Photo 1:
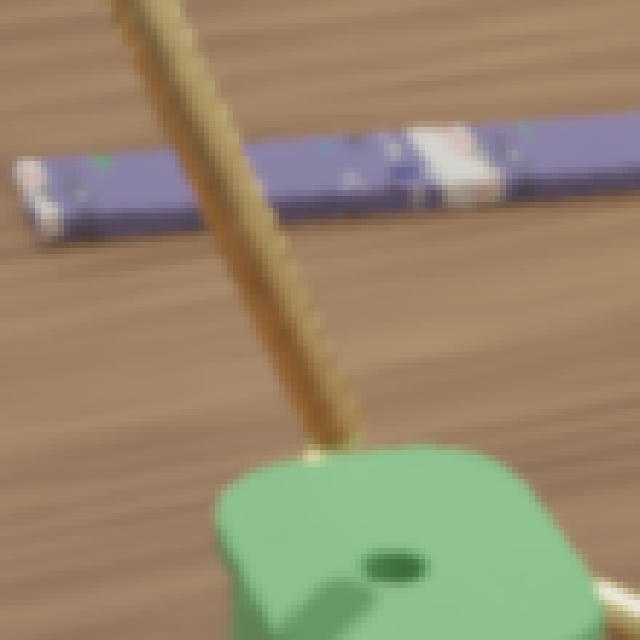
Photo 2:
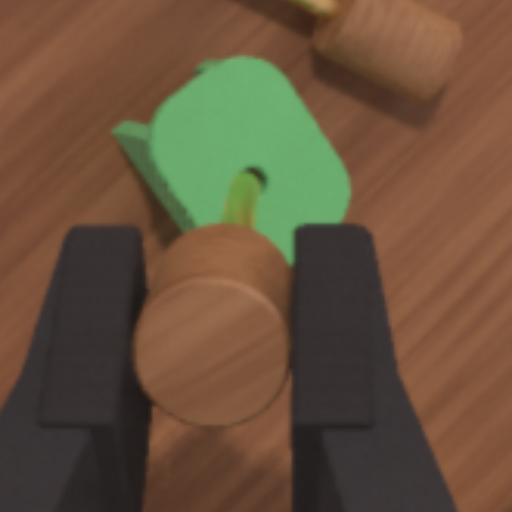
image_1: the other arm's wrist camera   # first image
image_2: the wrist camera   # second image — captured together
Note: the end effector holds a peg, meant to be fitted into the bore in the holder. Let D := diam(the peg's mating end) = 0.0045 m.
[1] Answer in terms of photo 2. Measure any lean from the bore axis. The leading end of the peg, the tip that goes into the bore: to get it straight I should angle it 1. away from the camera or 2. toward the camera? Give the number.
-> 2

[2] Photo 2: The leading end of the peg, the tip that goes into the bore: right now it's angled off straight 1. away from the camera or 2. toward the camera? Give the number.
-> 1

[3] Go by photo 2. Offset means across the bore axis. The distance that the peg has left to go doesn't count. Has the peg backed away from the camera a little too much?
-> No

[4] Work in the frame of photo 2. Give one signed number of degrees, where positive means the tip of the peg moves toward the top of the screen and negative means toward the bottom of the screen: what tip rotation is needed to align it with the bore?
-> -13.4

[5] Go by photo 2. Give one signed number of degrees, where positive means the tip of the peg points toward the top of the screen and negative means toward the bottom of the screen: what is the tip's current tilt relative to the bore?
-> 13.4
